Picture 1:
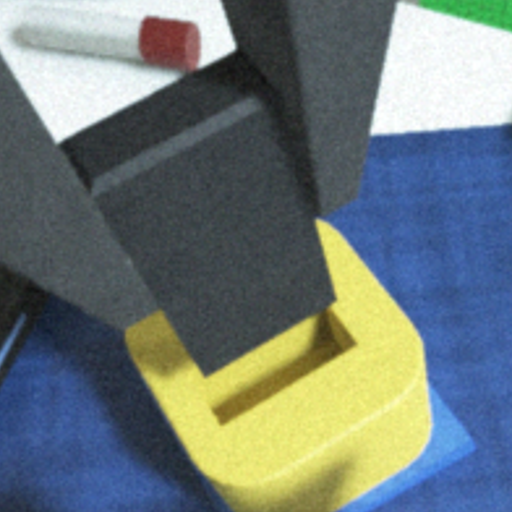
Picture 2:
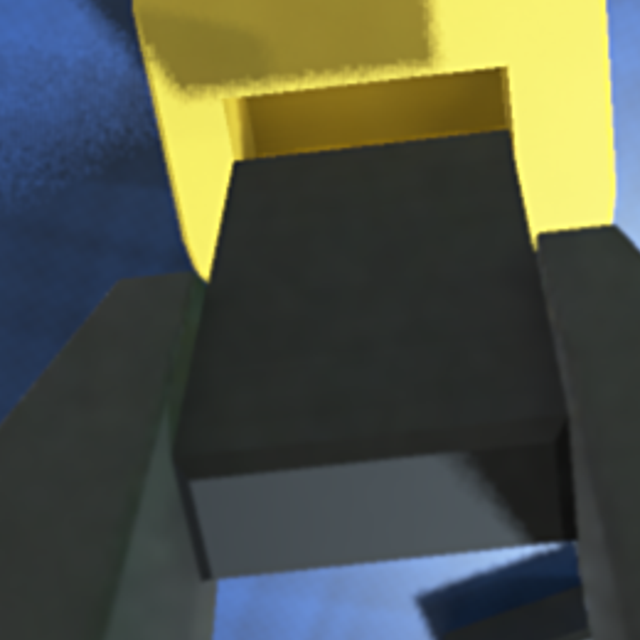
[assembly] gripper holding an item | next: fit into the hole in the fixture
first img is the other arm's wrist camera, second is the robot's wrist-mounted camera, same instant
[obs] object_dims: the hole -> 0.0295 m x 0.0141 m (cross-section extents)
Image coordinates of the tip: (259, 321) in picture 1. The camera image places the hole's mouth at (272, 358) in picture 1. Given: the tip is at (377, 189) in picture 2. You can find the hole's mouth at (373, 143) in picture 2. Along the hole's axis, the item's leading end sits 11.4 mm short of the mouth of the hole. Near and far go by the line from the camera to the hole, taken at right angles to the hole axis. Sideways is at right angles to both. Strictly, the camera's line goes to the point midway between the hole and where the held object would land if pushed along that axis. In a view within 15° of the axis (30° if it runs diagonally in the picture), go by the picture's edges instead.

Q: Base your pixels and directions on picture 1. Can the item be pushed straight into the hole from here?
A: Yes. It's lined up and straight, so push it straight in.

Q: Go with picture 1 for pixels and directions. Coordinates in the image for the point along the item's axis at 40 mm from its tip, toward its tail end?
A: (183, 151)

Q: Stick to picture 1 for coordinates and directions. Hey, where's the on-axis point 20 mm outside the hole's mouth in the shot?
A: (244, 296)

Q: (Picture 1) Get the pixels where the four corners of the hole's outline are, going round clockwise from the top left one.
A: (186, 372), (321, 293), (359, 344), (220, 427)

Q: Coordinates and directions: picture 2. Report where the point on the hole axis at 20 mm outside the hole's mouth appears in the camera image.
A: (373, 237)

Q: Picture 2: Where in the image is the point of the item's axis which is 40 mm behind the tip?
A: (379, 449)

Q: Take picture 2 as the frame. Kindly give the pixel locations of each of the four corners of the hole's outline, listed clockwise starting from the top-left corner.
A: (221, 98), (507, 65), (518, 186), (245, 218)

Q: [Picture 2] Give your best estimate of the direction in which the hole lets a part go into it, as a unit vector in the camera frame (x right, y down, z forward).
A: [-0.03, -0.45, 0.89]

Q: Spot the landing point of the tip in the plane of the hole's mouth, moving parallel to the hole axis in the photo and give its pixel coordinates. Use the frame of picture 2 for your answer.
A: (377, 139)

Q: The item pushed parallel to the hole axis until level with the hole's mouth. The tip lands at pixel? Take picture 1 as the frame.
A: (273, 355)

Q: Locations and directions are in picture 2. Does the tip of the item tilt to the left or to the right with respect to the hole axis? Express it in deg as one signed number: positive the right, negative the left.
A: 0.0

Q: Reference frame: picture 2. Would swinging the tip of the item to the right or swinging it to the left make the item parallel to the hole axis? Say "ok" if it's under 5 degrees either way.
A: ok
